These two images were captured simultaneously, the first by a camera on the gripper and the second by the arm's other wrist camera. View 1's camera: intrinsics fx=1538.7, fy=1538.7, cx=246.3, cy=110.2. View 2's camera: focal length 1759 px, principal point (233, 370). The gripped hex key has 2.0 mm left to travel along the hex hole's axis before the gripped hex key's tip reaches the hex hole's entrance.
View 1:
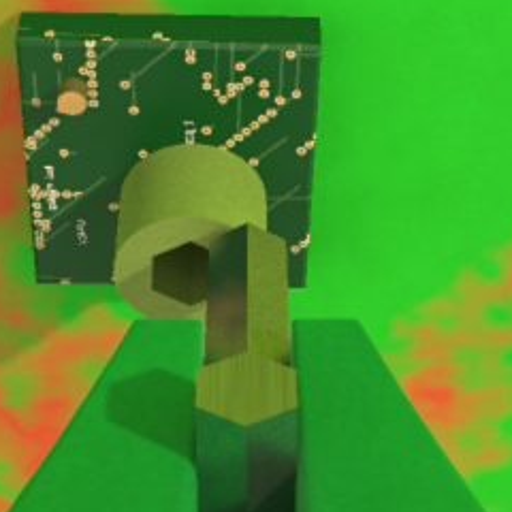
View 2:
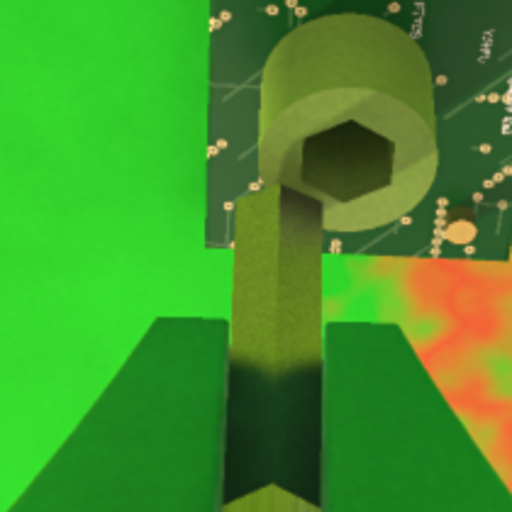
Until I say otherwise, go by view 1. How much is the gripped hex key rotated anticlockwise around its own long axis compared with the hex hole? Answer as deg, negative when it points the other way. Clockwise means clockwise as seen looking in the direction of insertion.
1
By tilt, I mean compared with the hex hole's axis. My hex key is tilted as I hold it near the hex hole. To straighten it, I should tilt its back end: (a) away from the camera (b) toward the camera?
a
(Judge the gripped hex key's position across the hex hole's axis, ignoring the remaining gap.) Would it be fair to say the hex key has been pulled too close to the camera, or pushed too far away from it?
pulled
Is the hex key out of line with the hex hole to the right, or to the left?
right
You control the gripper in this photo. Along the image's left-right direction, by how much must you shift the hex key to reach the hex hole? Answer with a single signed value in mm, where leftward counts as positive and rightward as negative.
+6 mm
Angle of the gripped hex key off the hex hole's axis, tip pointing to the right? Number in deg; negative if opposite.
0
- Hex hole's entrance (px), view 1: (190, 274)
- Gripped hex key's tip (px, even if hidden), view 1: (247, 256)
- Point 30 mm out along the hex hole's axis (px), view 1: (180, 506)
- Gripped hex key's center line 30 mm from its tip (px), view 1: (246, 453)
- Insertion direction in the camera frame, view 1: [0.00, -0.62, 0.79]
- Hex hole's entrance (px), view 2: (347, 162)
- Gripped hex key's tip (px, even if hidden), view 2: (279, 212)
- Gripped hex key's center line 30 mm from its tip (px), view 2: (272, 486)
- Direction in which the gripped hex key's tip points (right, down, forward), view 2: [0.03, -0.80, 0.60]
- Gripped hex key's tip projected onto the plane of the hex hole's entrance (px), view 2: (279, 199)
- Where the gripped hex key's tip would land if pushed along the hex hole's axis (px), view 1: (247, 242)
